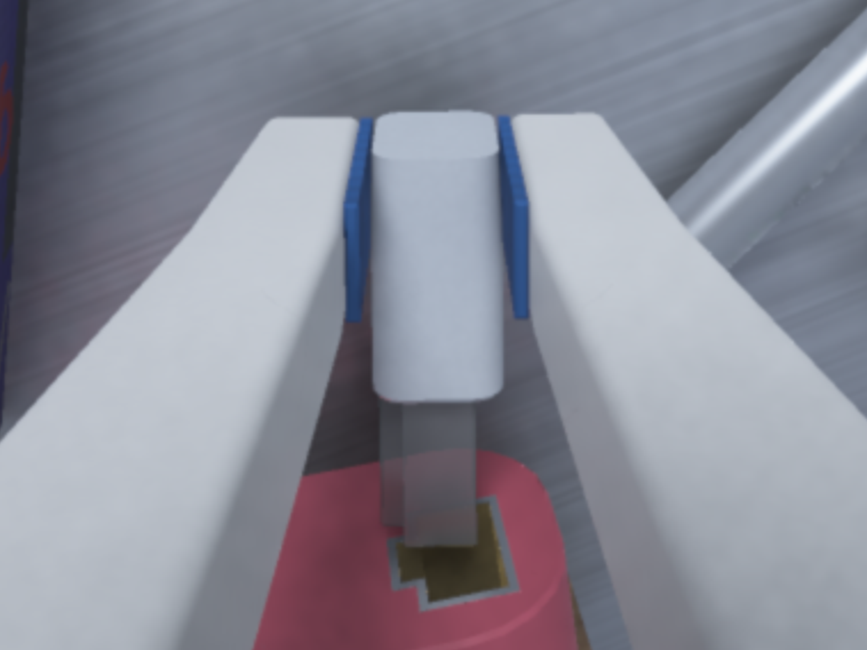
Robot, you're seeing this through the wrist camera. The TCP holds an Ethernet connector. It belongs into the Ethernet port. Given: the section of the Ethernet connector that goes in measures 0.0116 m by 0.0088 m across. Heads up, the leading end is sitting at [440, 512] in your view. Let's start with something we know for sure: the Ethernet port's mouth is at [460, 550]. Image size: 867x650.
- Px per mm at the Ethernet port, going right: 10.8
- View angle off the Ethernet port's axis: 53°
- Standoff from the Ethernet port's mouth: 1.0 mm
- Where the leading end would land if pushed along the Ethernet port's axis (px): [441, 521]

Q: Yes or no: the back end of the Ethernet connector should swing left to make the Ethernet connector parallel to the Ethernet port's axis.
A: Yes

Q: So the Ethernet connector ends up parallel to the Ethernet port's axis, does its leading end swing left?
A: No

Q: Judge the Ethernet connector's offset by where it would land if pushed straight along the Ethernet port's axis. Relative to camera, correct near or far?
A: Near

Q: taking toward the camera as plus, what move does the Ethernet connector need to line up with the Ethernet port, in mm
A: +4.7 mm

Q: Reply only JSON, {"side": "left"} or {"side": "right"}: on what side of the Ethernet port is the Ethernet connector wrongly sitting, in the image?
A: {"side": "left"}

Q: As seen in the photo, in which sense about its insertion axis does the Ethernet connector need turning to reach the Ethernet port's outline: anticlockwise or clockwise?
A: anticlockwise

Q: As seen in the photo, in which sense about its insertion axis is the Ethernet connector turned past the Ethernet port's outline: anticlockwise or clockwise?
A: clockwise

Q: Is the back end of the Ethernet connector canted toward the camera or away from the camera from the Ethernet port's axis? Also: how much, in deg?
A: Away, 4°
